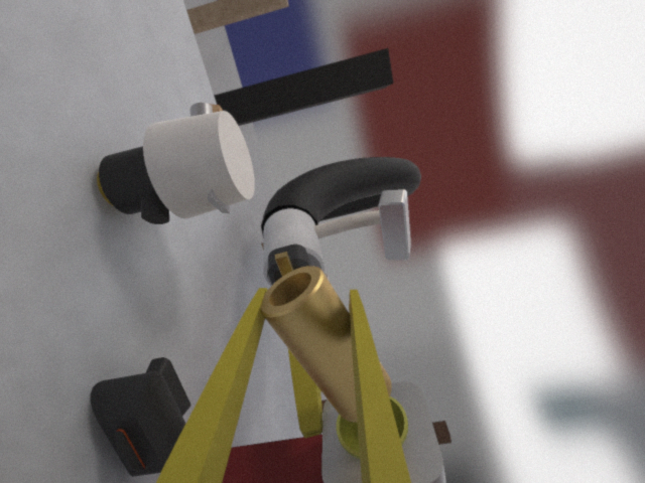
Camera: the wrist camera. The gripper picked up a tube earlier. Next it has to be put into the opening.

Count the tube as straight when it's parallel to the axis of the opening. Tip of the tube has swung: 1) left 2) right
2
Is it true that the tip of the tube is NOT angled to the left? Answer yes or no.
yes
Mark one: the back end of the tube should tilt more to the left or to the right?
right
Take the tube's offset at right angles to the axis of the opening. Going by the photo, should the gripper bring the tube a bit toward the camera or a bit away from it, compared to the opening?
A bit toward the camera, 1.2 mm.
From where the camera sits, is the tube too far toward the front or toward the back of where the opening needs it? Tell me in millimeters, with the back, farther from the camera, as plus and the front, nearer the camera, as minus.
+1.2 mm
